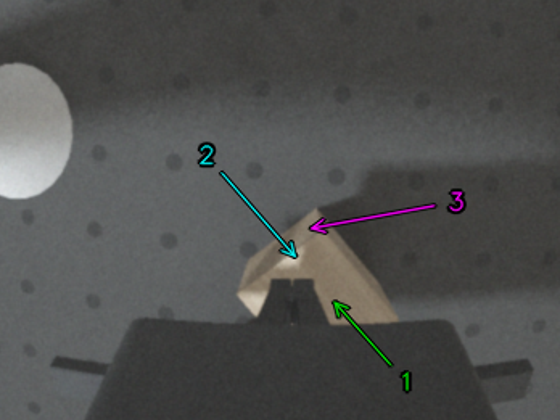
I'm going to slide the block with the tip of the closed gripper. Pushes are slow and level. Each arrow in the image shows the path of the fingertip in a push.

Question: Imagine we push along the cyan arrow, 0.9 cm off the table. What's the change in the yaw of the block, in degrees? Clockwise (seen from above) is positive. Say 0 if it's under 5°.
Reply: 0
